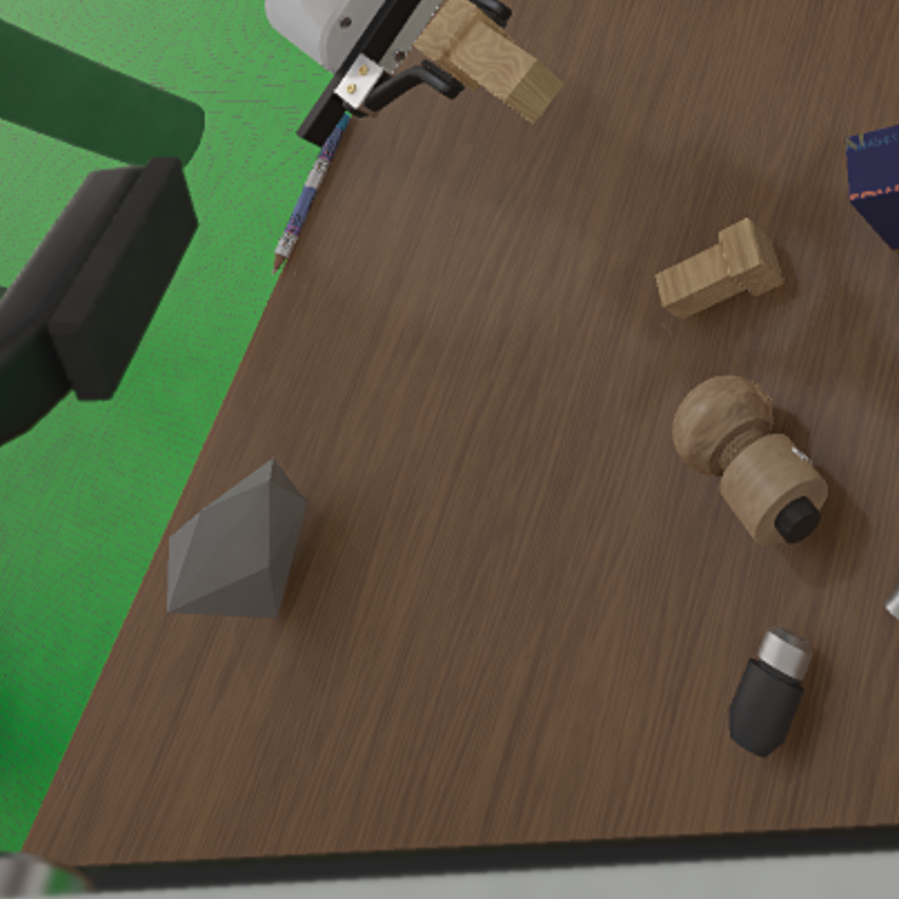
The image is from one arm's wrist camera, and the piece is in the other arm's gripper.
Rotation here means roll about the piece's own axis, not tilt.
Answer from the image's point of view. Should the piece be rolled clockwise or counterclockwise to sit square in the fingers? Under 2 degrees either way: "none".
Counterclockwise
